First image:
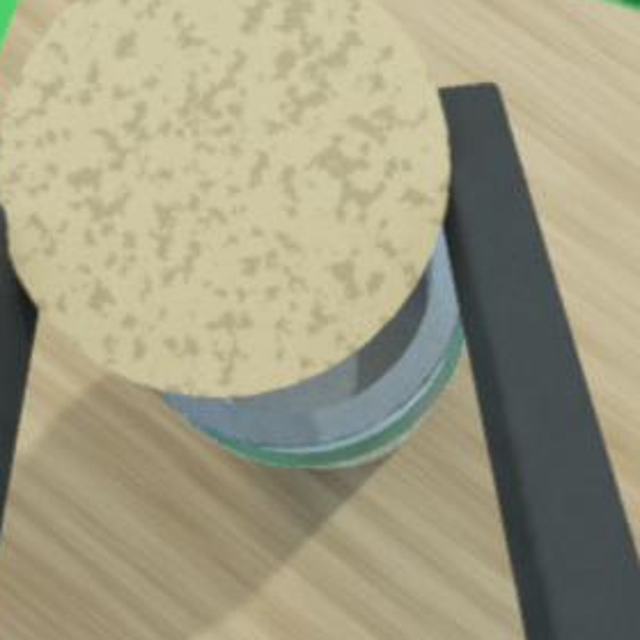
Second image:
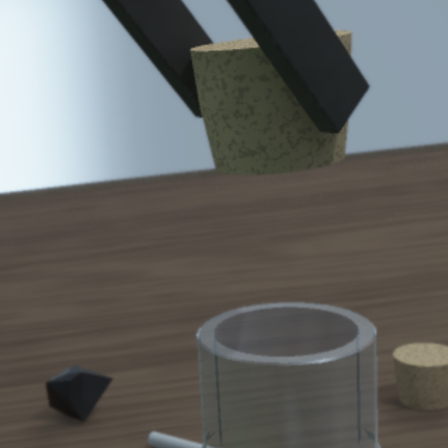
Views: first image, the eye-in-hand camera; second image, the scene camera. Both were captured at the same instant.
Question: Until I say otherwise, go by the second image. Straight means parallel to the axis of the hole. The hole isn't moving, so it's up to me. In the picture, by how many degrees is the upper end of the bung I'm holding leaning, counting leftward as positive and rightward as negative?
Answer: 2°

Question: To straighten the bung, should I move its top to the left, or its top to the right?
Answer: Top to the right
